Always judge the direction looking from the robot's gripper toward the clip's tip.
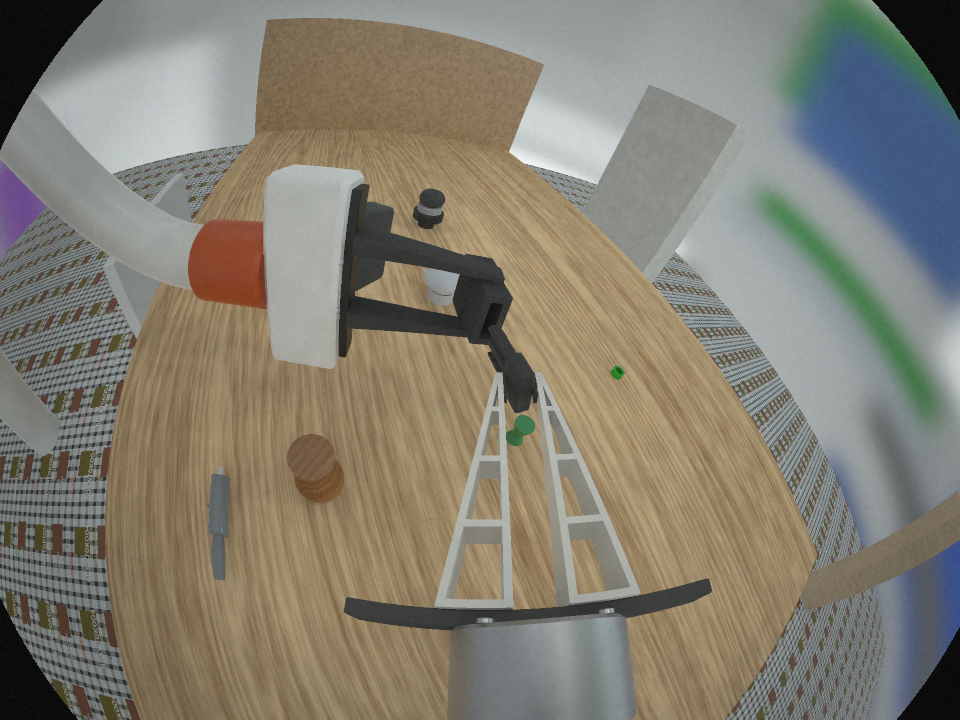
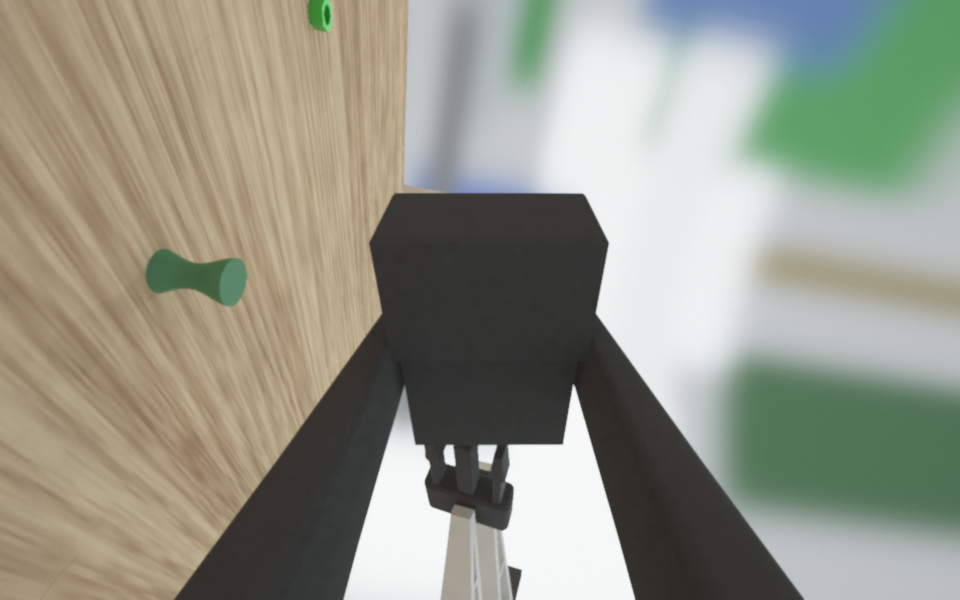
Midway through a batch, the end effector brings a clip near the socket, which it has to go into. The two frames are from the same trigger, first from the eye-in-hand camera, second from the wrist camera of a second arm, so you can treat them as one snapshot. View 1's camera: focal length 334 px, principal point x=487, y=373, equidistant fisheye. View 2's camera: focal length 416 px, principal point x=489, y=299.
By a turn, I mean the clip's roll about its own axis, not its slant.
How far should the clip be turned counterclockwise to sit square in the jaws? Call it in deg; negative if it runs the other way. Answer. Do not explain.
1
